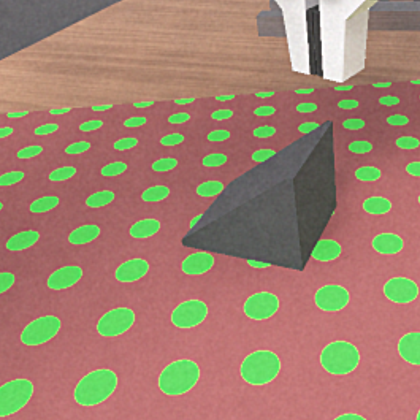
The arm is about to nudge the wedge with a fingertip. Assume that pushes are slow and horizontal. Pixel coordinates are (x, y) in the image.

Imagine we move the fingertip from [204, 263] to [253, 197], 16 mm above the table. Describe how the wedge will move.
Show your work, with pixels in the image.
In the image, it goes mostly up.
The center of mass is at [275, 200]. Projected to the push's height, it's at [274, 195].
The push's line passes left of the center of mass.
Pushing up, left of the center of mass, turns it clockwise.
Answer: It slides, and turns clockwise by about 15° (seen from above).
